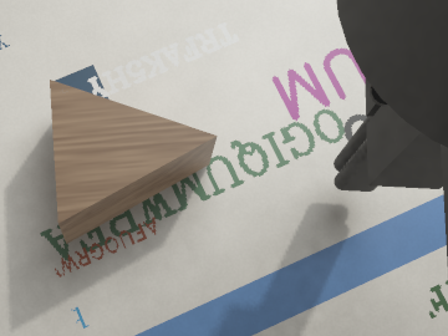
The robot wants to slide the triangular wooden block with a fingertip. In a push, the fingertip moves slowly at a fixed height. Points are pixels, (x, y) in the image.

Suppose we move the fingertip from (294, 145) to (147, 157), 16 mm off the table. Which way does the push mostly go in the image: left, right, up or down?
left

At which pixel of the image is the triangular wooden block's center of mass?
(110, 159)

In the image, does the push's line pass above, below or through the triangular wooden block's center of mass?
Through it

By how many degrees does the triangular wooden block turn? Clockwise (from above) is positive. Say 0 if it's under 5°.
0
